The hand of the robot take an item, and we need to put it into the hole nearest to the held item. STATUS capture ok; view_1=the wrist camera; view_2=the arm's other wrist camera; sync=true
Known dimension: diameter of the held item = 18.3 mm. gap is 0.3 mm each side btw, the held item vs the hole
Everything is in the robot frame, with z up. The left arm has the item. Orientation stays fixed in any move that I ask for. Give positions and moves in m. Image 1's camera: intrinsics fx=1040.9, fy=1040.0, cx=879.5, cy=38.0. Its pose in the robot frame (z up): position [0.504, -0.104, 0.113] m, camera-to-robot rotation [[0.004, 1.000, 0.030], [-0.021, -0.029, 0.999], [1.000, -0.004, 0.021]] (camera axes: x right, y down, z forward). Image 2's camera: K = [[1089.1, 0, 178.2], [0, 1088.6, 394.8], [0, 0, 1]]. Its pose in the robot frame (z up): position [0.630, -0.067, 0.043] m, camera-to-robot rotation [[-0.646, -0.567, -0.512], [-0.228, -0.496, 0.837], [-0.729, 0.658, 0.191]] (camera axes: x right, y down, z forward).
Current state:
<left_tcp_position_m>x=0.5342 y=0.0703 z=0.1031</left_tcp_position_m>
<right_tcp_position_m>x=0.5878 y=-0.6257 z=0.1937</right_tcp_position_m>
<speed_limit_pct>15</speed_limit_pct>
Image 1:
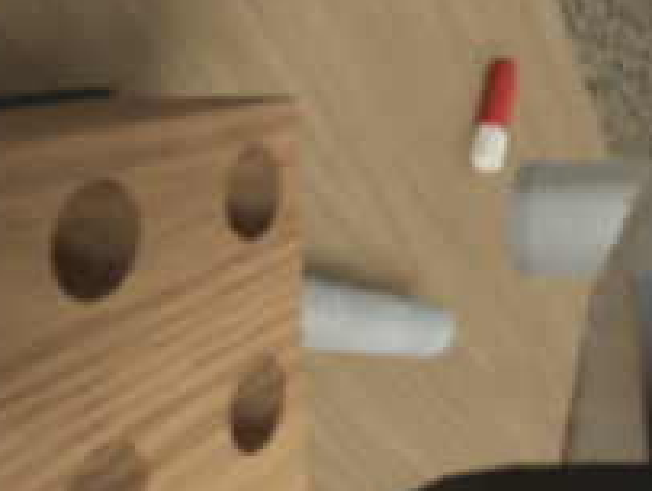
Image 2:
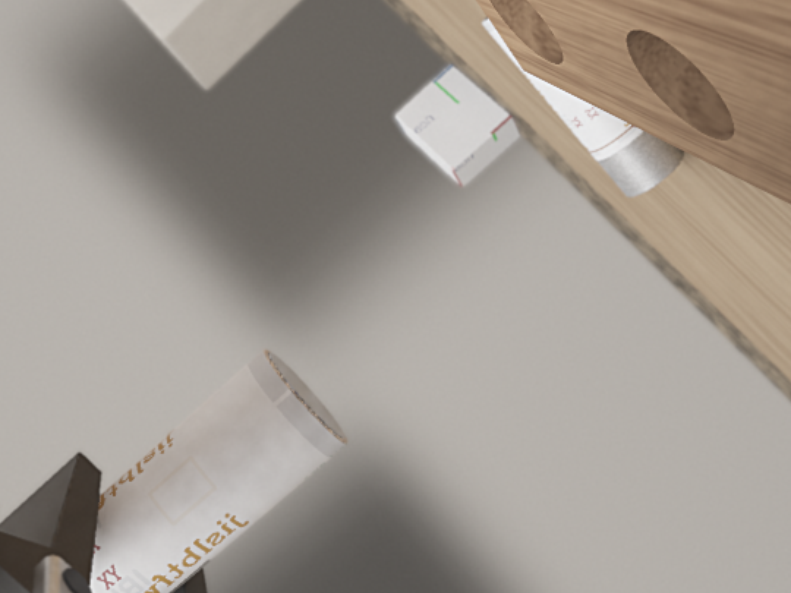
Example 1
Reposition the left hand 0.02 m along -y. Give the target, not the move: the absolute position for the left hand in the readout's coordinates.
x=0.5342 y=0.0503 z=0.1031
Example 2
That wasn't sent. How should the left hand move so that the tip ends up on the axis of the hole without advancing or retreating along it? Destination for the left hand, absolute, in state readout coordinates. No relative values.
x=0.5359 y=0.0654 z=0.1031
